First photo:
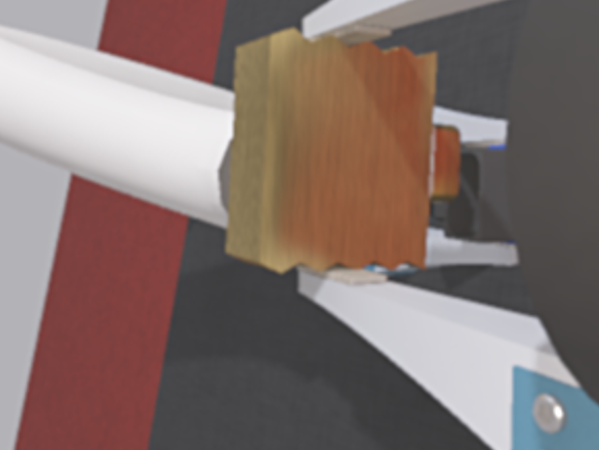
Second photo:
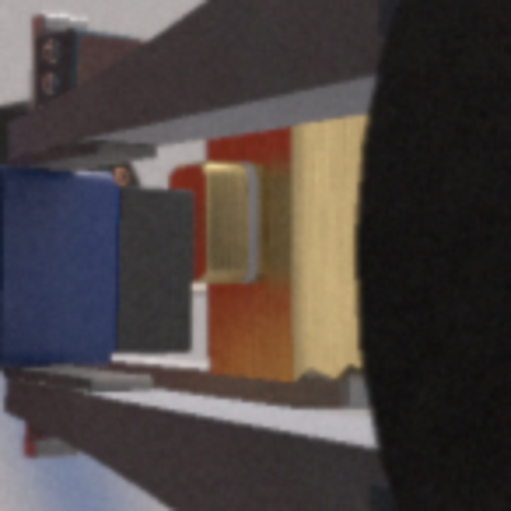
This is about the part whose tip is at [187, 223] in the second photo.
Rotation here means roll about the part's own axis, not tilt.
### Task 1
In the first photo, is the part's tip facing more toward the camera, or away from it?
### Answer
away
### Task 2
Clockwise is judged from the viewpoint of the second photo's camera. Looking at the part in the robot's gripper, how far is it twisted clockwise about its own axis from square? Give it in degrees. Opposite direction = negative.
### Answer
0
